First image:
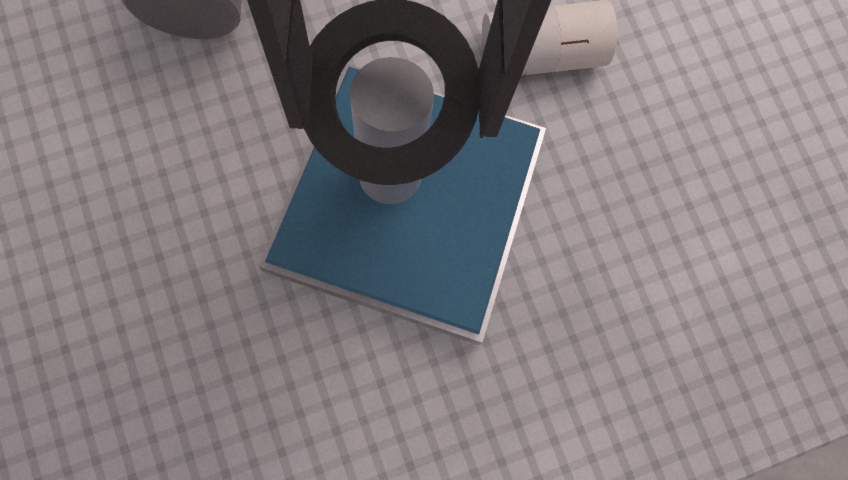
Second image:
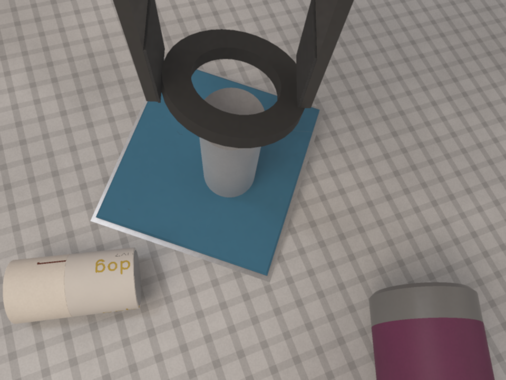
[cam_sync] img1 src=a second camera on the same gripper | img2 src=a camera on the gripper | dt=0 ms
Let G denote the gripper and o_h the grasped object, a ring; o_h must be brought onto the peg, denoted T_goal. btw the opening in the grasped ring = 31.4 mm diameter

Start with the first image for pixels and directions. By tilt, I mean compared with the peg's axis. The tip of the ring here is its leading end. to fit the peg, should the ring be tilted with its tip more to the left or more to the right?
left
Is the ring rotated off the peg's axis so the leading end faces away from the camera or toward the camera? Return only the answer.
away
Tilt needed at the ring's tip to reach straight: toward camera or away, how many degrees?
Toward, 15°
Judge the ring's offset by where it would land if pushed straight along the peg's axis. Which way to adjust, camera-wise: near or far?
Far.
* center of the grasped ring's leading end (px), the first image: (390, 95)
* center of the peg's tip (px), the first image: (392, 93)
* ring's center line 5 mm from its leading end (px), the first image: (387, 90)
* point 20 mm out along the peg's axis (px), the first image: (392, 53)
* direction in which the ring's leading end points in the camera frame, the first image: [0.09, 0.03, 1.00]
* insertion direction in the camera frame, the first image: [-0.06, 0.29, 0.96]
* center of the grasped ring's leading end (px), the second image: (234, 90)
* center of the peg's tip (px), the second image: (231, 118)
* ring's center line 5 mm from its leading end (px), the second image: (236, 80)
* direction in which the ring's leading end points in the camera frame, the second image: [-0.21, 0.52, 0.83]
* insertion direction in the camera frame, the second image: [-0.06, 0.29, 0.96]
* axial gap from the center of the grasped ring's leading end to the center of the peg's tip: 0.91 cm
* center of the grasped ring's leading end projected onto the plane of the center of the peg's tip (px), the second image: (233, 102)
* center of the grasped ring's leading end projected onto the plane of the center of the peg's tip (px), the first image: (389, 112)
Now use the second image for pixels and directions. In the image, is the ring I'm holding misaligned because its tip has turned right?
No
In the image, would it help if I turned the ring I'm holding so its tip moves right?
Yes
